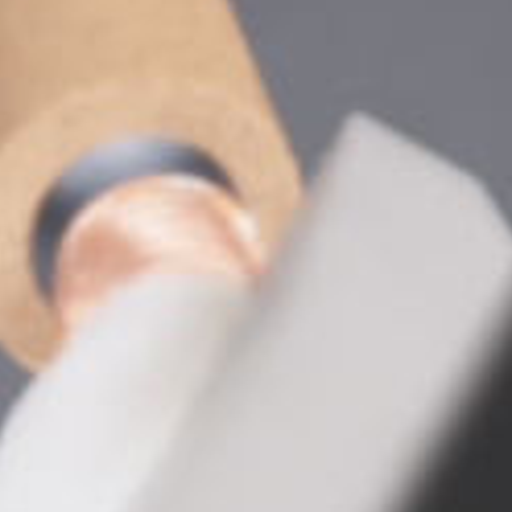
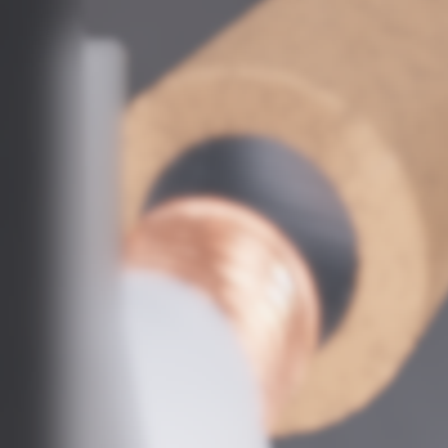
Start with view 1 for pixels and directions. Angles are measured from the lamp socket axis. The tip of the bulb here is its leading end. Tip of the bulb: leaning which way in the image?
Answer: Right

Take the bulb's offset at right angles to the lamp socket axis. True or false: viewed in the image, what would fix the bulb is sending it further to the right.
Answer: False

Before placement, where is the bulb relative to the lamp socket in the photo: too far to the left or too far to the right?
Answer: It's too far to the right.

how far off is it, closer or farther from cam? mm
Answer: closer, 1 mm

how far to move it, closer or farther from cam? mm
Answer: farther, 1 mm

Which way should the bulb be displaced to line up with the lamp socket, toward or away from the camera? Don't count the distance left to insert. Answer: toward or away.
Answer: away
